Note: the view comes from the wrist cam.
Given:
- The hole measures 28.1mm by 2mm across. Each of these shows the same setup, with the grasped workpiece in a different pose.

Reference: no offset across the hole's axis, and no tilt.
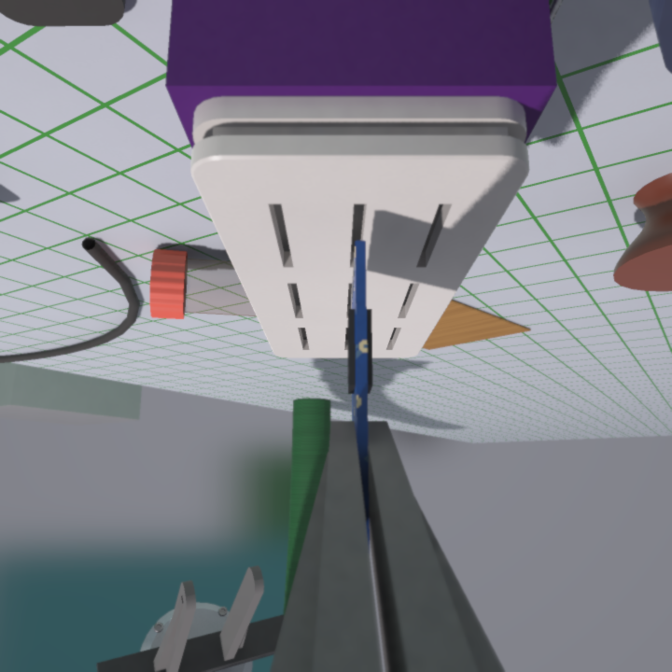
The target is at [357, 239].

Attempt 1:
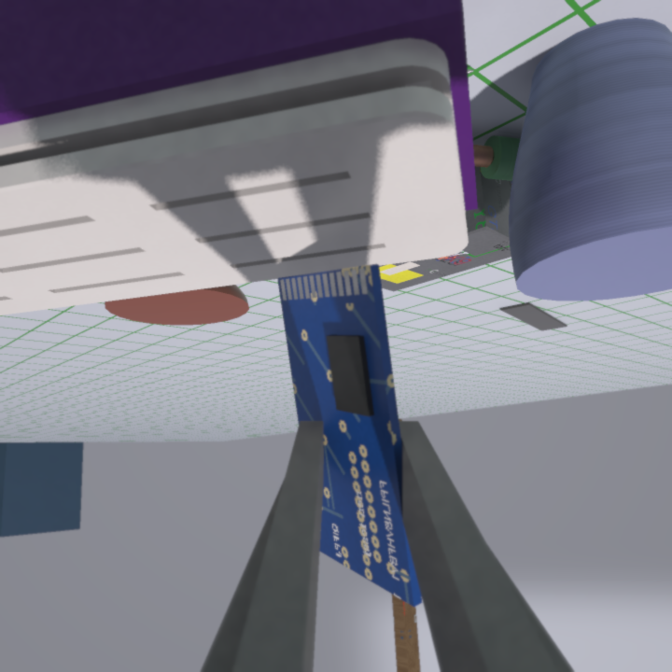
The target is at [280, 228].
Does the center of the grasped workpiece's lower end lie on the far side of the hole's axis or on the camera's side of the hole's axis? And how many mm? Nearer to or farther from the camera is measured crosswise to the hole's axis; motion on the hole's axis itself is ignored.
3.8 mm to the far side
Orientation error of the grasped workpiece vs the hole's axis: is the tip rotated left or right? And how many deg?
6° left
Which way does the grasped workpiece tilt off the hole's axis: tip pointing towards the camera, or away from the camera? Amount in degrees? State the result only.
18° towards
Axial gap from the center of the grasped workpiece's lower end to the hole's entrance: 5.9 mm

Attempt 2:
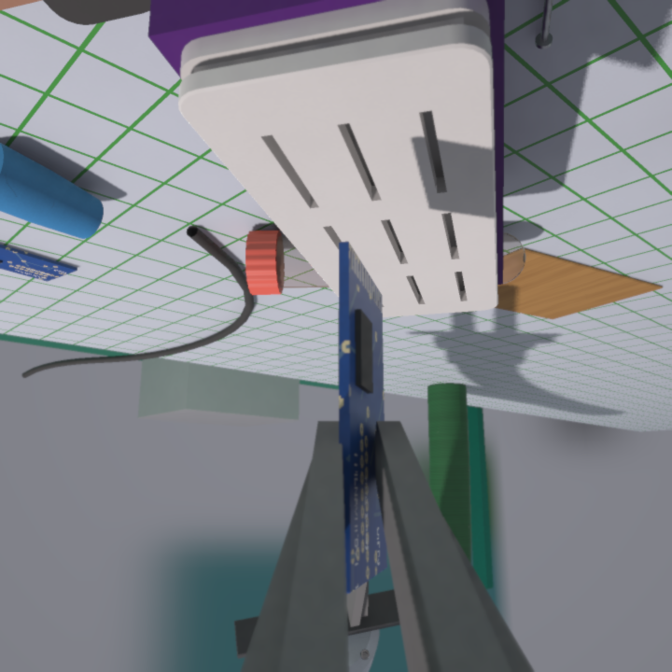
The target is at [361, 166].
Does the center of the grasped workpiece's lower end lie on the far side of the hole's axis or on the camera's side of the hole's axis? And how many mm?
0.0 mm
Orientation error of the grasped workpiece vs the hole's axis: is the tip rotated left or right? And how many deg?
0°
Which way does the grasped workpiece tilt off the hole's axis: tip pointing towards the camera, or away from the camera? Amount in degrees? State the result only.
0°
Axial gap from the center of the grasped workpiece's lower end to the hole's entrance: 20.3 mm

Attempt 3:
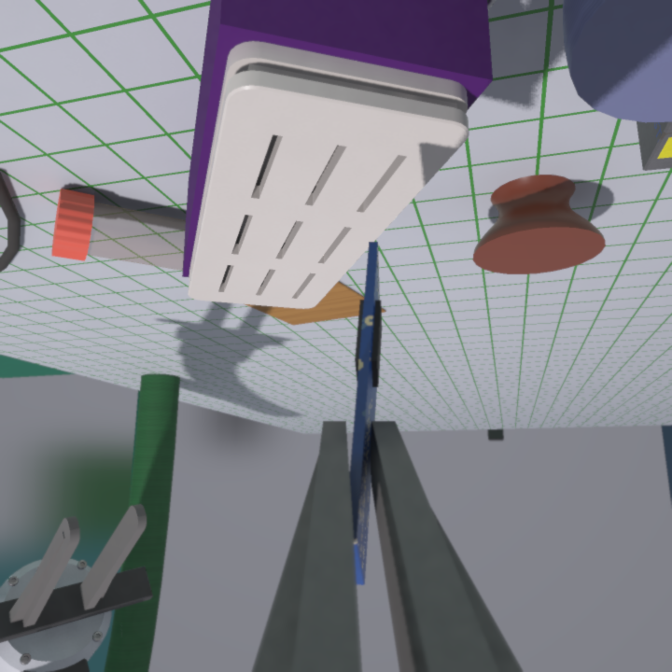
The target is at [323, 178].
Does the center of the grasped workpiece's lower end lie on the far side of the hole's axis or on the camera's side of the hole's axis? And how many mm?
13.2 mm to the camera's side
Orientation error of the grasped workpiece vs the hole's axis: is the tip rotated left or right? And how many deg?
5° right
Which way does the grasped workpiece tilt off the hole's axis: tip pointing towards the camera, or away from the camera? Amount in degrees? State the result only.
19° away
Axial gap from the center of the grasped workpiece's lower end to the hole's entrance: 30.8 mm

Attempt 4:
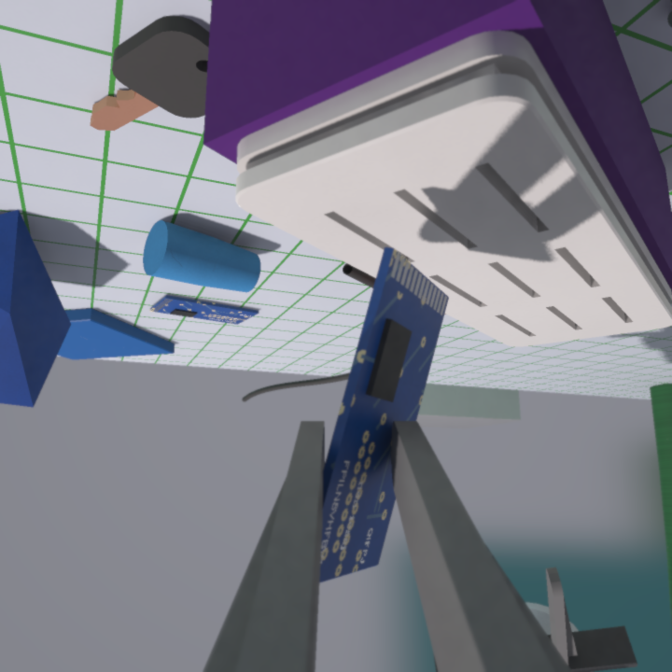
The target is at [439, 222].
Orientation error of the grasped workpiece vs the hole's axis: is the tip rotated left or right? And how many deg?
17° right
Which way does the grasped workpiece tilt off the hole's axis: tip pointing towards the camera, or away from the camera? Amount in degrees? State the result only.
6° towards
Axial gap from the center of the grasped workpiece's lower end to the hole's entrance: 9.3 mm

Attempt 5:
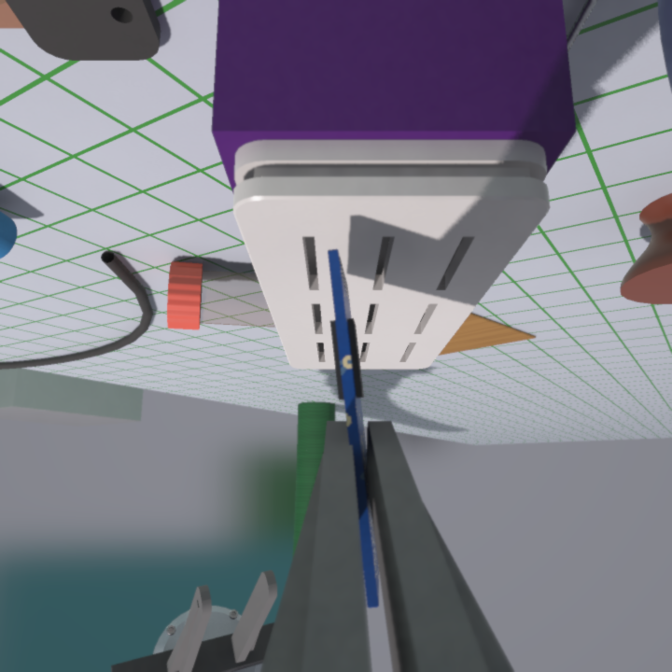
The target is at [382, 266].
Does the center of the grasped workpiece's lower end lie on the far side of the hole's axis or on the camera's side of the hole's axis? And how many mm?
10.9 mm to the camera's side
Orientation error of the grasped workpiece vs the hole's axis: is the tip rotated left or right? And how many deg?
6° left
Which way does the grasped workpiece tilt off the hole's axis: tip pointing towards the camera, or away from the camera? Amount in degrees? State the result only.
8° towards
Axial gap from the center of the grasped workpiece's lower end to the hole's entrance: 4.5 mm

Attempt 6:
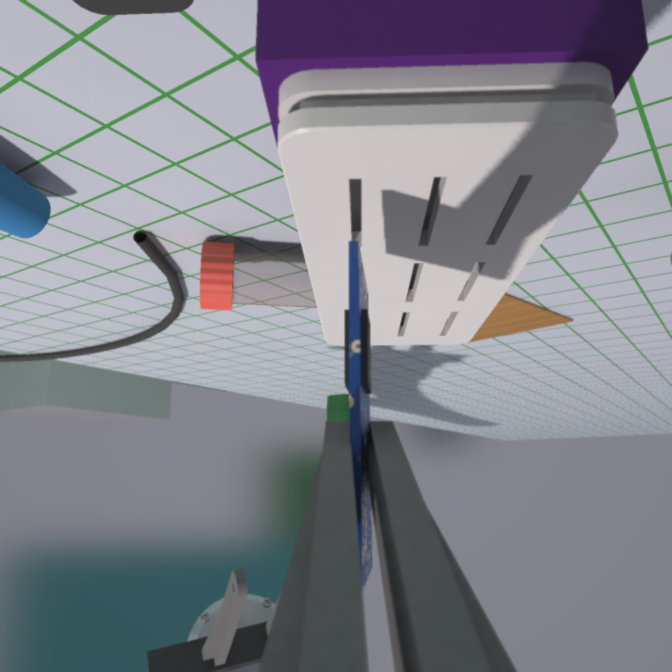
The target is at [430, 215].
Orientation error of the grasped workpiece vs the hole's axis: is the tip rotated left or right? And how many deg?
0°
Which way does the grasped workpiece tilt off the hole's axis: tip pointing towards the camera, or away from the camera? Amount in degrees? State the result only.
0°
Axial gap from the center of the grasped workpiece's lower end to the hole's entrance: 10.1 mm

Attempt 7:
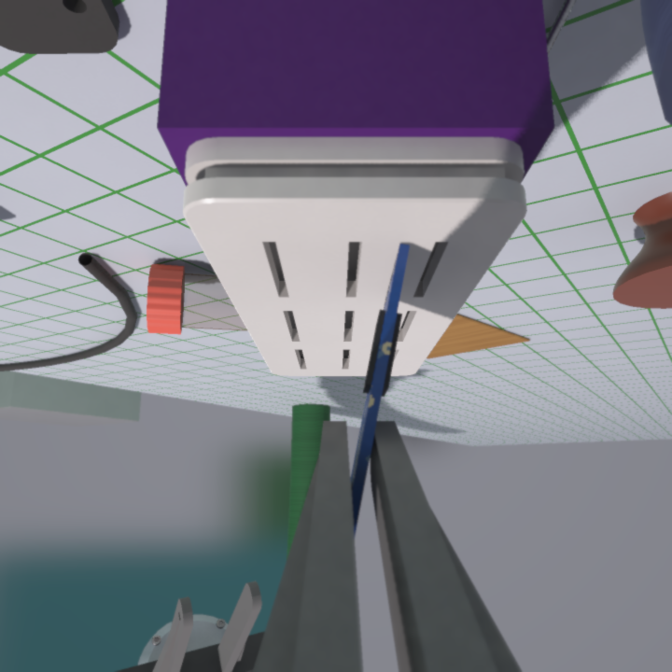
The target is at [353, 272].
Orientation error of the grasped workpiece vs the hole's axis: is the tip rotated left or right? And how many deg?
12° right
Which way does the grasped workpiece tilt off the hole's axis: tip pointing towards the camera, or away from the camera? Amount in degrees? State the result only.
1° away
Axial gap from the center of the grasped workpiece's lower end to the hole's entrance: 0.3 mm
